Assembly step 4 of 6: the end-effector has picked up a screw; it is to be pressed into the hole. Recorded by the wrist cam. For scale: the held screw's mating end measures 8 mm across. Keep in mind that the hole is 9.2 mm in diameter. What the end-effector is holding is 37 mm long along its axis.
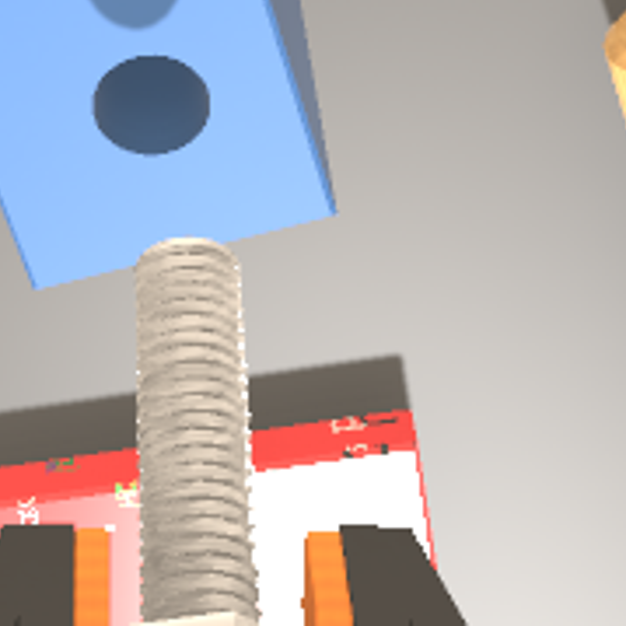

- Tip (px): (187, 265)
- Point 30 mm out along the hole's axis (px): (162, 361)
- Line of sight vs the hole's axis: 33°
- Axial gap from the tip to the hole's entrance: 12 mm
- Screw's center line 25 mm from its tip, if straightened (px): (202, 511)
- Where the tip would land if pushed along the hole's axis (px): (181, 171)

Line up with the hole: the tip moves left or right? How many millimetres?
Left, 2 mm

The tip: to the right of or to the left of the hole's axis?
Right

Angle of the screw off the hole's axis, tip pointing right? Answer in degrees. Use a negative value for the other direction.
1

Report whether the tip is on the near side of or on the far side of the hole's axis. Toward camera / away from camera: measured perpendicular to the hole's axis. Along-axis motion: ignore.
Far side

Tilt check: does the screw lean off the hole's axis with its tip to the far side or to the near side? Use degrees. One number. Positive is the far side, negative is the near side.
-18

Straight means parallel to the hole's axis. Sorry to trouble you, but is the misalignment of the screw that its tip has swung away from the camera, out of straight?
No
